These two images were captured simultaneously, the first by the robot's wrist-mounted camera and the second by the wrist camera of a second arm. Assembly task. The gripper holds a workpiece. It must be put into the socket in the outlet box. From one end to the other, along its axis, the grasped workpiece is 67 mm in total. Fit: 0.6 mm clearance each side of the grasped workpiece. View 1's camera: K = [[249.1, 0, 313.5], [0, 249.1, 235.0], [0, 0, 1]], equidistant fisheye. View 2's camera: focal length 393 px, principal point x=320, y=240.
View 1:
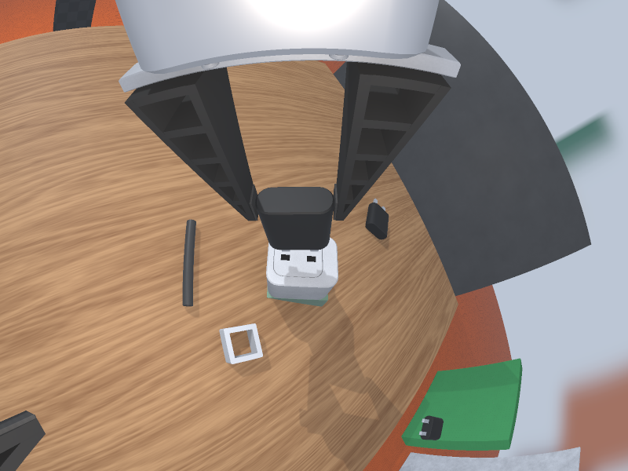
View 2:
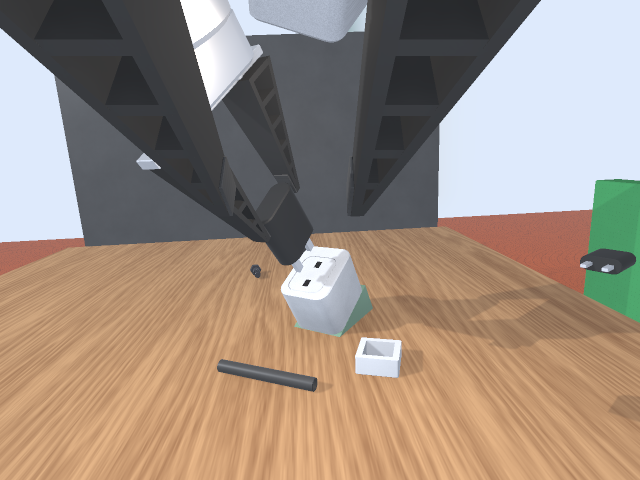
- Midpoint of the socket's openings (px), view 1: x=298, y=258
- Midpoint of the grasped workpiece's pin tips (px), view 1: x=300, y=249
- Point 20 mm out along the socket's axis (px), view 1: x=300, y=248
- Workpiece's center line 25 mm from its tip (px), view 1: x=298, y=234
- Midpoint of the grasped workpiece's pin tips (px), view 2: x=305, y=258
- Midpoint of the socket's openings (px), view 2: x=312, y=273
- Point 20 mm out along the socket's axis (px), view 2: x=305, y=256
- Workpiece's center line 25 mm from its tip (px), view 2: x=293, y=239
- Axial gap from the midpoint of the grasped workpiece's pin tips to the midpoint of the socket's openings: 18.0 mm
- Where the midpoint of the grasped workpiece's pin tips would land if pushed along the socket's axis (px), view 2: x=312, y=273
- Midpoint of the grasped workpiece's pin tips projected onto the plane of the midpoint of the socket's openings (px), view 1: x=298, y=257
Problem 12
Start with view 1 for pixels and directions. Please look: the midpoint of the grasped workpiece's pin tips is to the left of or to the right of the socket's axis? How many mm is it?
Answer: 0.3 mm left
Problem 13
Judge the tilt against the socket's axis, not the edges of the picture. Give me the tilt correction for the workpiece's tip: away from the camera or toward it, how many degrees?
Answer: Toward the camera, 2°
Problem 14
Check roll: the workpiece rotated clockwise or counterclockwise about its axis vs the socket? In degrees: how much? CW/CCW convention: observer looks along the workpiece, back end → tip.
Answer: 0°
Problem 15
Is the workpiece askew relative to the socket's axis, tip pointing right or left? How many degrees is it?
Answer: 8° right
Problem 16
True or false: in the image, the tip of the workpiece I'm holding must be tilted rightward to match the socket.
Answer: False
